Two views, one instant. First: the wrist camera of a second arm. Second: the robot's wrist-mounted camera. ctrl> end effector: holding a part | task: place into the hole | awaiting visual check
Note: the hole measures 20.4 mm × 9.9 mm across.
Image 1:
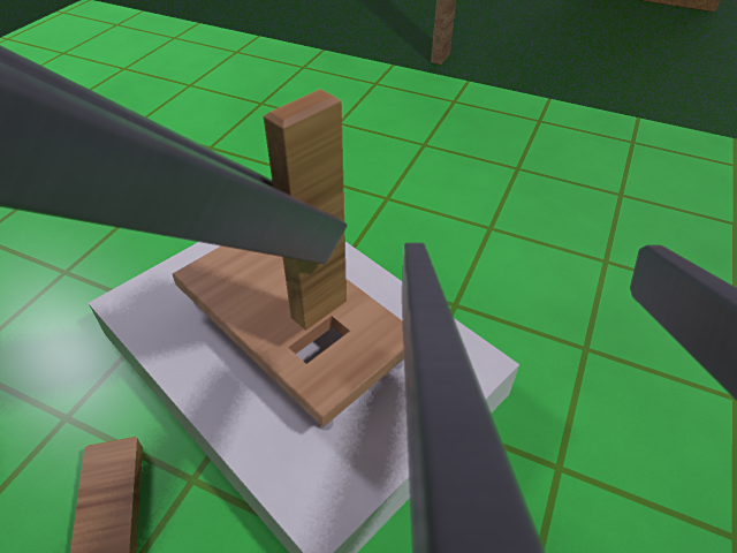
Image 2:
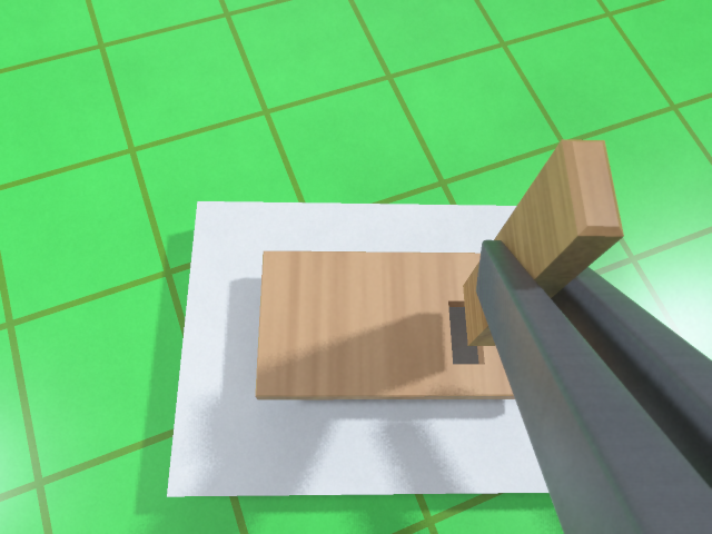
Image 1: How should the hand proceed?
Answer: It's lined up and straight, so push it straight in.
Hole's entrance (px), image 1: [319, 339]
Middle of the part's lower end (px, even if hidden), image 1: [319, 311]
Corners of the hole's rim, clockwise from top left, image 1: [288, 347], [331, 315], [350, 330], [306, 364]
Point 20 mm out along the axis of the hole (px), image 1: [316, 301]
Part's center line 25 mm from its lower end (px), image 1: [315, 258]
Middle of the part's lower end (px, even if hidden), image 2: [477, 316]
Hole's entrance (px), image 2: [466, 331]
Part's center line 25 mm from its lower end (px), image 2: [502, 287]
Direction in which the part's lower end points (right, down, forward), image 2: [-0.05, 0.36, 0.93]
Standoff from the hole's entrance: 14.0 mm
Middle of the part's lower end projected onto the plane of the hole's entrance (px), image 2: [466, 329]
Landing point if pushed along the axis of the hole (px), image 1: [321, 337]

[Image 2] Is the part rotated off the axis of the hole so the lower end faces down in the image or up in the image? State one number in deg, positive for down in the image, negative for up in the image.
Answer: 0
